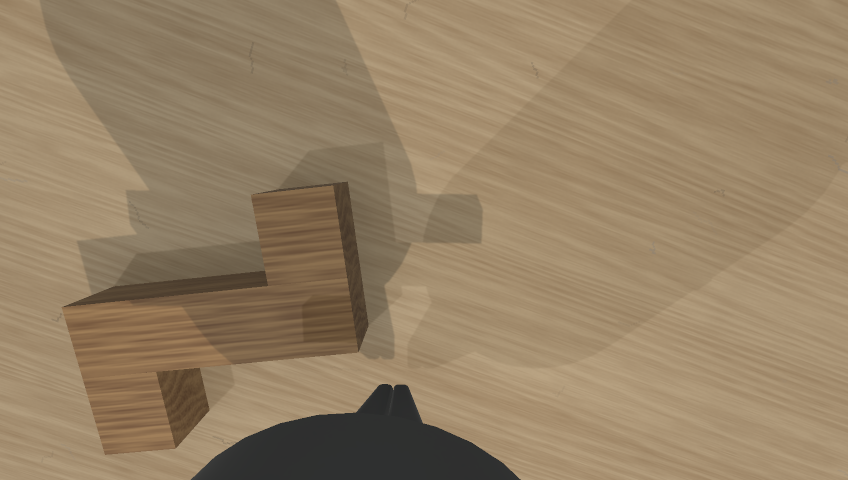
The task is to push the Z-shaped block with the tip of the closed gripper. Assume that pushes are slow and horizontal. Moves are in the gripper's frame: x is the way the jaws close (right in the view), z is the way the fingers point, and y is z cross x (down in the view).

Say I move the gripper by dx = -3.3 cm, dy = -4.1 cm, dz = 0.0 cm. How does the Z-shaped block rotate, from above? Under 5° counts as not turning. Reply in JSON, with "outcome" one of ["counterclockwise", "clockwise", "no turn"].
{"outcome": "counterclockwise"}
